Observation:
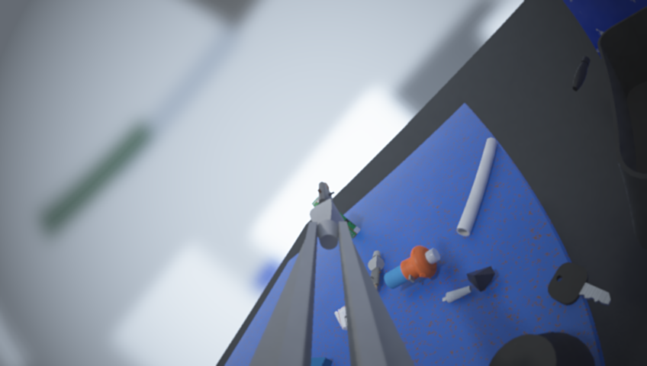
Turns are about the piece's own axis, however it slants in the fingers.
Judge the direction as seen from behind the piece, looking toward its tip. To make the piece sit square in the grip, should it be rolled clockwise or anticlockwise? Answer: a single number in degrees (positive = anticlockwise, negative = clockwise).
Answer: -30

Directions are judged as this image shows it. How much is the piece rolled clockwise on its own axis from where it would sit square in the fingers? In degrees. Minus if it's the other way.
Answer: -30
